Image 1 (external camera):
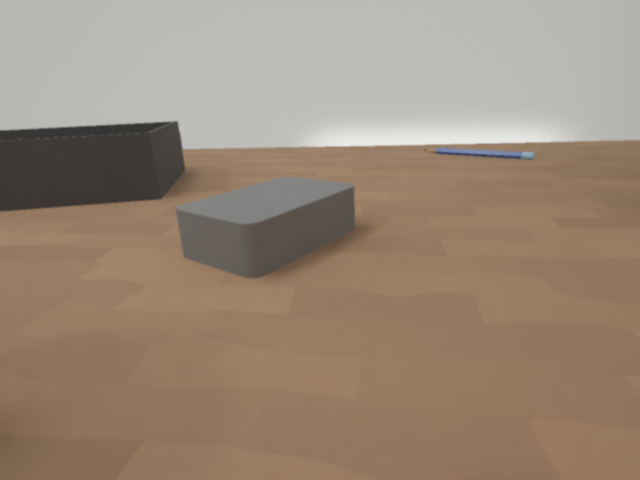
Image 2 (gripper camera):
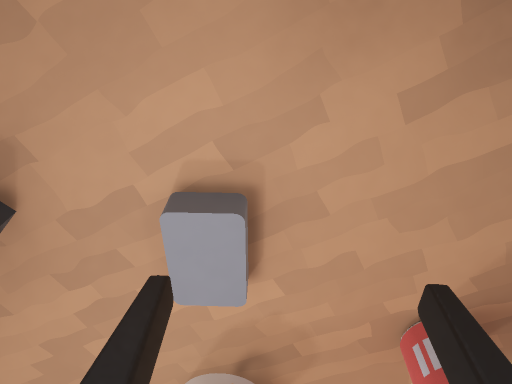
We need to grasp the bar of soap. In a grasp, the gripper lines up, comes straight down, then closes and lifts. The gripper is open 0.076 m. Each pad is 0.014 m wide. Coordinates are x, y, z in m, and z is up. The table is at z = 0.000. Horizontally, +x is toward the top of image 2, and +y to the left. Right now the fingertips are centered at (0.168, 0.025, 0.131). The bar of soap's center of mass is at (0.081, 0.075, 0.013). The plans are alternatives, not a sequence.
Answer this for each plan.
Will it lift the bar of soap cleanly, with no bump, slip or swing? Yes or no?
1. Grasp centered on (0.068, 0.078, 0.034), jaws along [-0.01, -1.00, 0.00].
No
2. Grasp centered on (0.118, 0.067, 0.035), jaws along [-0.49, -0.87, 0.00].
No
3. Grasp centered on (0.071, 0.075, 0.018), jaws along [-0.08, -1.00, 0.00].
Yes
